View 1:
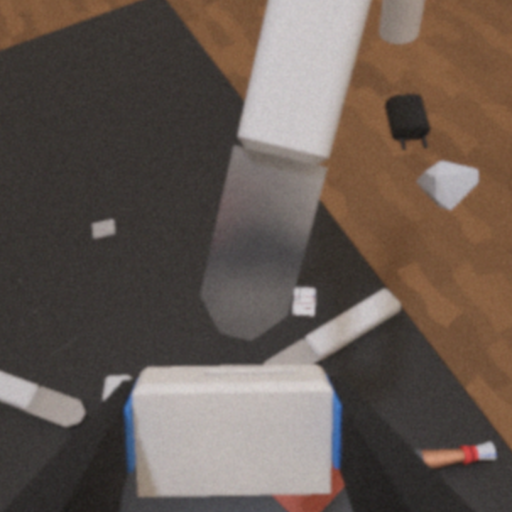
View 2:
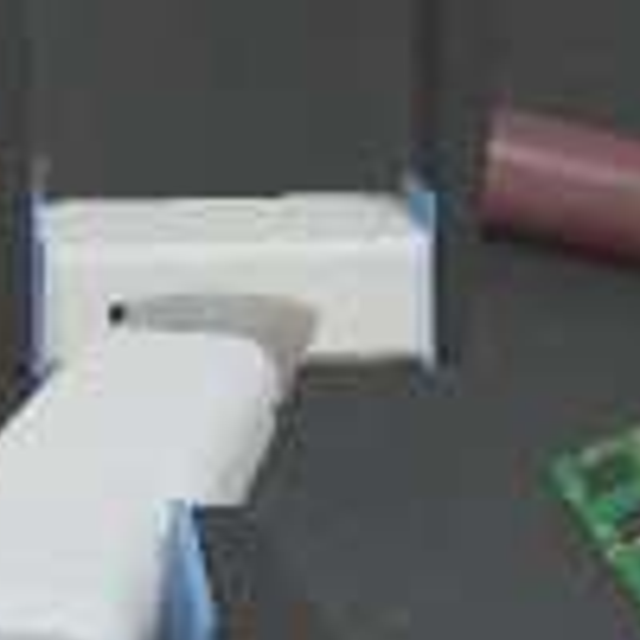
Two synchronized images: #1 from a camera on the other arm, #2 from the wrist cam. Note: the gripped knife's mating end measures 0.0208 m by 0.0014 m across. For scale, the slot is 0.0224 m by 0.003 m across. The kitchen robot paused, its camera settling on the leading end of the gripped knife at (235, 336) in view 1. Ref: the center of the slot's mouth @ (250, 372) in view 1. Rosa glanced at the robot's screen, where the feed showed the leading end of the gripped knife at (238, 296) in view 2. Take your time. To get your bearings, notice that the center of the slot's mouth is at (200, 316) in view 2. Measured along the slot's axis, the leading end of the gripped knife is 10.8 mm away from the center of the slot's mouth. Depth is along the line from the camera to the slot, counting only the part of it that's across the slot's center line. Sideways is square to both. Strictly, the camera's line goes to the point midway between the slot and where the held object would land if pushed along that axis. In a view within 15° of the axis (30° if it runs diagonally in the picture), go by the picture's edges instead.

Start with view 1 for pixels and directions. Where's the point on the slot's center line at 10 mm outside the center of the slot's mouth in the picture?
(250, 333)
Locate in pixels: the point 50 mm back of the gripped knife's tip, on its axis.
(289, 120)
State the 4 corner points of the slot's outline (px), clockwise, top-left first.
(205, 371), (294, 369), (296, 373), (205, 375)
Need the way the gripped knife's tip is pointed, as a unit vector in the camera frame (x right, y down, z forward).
[-0.23, 0.94, 0.24]
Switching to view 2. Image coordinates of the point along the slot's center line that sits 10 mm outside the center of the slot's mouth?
(208, 337)
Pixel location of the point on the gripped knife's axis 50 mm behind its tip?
(163, 408)
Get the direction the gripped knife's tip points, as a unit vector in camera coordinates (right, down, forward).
[0.25, -0.17, 0.95]
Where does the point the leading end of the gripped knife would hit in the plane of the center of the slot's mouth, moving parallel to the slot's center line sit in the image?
(229, 274)
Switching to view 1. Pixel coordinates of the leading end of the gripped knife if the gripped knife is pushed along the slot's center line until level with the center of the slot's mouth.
(236, 380)
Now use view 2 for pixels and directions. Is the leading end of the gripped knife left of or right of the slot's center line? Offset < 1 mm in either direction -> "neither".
Right
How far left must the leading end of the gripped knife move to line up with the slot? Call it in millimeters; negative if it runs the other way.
5.0
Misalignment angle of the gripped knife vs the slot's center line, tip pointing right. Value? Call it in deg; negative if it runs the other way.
13
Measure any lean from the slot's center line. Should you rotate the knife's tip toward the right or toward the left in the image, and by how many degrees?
Toward the left, 13°
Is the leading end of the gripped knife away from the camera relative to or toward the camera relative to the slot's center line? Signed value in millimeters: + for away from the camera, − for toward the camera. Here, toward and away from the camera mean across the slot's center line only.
-3.6
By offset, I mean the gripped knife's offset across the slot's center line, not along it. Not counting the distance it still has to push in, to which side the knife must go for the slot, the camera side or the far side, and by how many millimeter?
To the far side, 3.6 mm.
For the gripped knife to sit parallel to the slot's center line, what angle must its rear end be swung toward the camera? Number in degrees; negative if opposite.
-7
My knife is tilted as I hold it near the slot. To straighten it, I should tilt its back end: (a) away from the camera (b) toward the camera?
a
